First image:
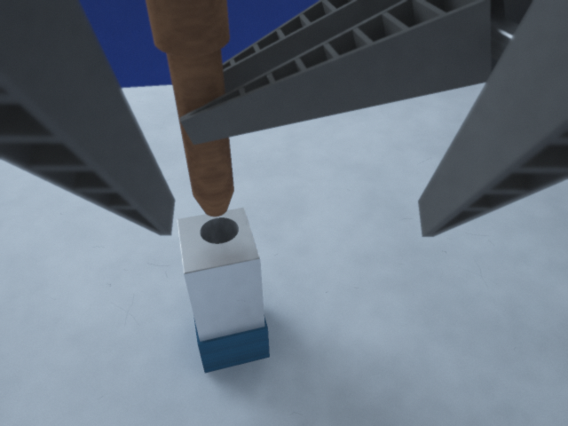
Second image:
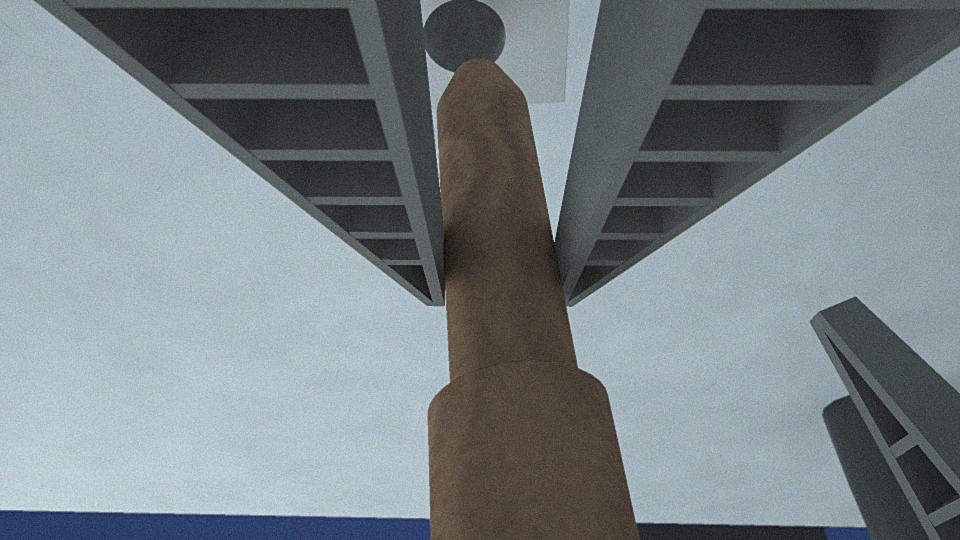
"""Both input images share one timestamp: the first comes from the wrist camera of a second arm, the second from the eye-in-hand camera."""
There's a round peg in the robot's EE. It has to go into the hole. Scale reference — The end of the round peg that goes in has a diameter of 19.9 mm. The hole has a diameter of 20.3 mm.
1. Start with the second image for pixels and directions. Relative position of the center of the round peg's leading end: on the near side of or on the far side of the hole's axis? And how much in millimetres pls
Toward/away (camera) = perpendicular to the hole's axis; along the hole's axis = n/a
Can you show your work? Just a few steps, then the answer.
The second image: leading end at (478,81), hole at (464,37)
The first image: leading end at (215,208), hole at (219,230)
Let g be the gap along the axis, d the offset away from the second image's camera, and s the offset to the right in the second image
s ≈ 3.3 mm
In the second image it looks 9.3 mm out along the axis: 0.52 g + 0.85 d - 0.02 s = 9.3
In the first image it looks 10.9 mm out along the axis: 0.74 g - 0.67 s = 10.9
Solving: g = 17.7 mm, d = 0.2 mm
Final answer: Far side, 0.2 mm
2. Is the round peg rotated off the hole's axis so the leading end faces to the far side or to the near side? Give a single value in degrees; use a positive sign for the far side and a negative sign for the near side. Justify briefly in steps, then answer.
If it were straight, the round peg would be seen about 35° from end-on
It's seen about 35° from end-on
Its tail end leans 35 - 35 = 0°
Final answer: 0
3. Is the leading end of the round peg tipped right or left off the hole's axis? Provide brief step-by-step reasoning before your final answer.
Leading end at (478,81)
50 mm back along its center line: (497,242)
If it were straight, that would be at (481,244)
The difference has a component of 16.4 px right
At about 5.53 px/mm, that's 16.4 / 5.53 = 3.0 mm
Its tail end leans asin(3.0 / 50) = 3° that way, so its leading end points left
Final answer: Left
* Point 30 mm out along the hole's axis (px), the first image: (212,184)
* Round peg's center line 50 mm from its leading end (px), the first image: (203,121)
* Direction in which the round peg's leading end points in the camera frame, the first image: [-0.01, 0.72, 0.70]
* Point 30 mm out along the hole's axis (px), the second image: (464,114)
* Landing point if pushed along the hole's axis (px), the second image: (477,38)
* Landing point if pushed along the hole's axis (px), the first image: (219,234)
